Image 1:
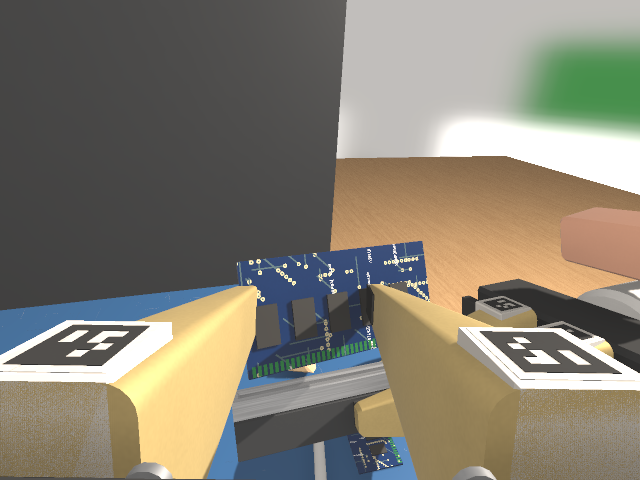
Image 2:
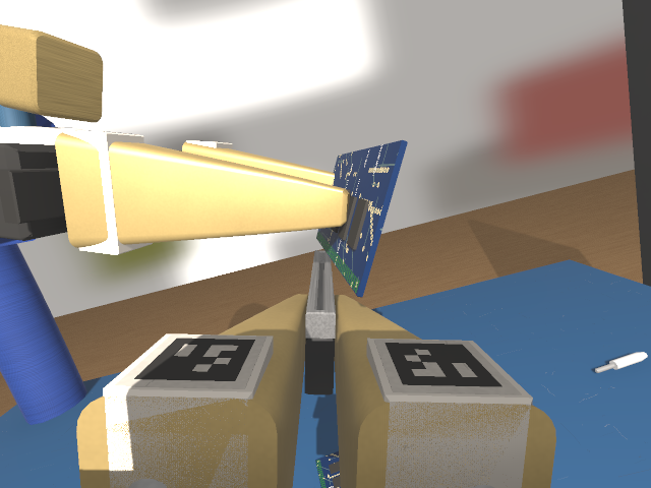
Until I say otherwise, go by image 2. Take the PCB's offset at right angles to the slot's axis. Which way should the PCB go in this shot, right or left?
It should go left.

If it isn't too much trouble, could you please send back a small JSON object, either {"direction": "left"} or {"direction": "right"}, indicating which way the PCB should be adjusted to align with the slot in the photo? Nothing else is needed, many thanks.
{"direction": "left"}

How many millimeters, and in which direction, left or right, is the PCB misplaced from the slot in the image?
3.8 mm, right

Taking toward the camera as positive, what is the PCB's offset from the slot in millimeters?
2.8 mm

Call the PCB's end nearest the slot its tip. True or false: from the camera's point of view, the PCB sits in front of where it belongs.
True

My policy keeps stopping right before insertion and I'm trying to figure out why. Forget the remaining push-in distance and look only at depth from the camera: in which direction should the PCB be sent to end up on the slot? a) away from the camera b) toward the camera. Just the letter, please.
a

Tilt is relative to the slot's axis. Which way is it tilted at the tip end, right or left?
left

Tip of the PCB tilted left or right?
Left
